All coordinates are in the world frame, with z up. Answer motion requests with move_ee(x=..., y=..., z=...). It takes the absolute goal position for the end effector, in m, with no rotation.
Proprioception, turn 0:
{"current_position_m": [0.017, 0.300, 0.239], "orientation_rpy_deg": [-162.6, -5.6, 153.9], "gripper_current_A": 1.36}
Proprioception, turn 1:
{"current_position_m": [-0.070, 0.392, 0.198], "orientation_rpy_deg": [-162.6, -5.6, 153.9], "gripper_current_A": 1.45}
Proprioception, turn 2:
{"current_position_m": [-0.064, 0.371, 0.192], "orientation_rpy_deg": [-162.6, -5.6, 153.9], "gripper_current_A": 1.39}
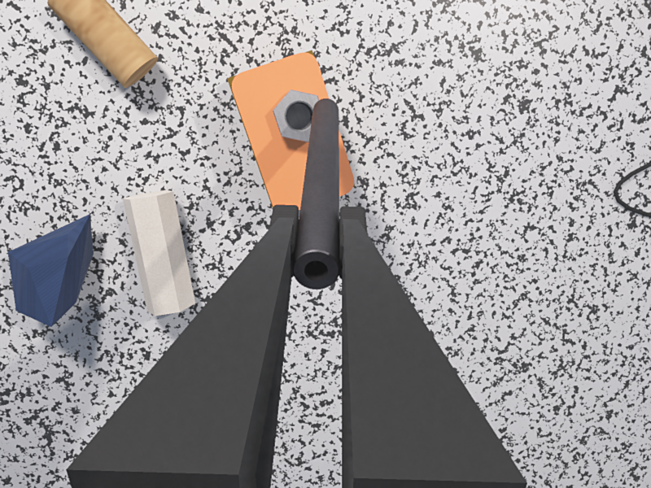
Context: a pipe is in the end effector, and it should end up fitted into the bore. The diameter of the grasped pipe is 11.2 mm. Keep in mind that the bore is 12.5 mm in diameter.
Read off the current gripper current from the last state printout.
1.39 A
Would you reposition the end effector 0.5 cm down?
move_ee(x=-0.064, y=0.371, z=0.187)
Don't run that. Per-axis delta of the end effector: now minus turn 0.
[-0.081, 0.071, -0.047]
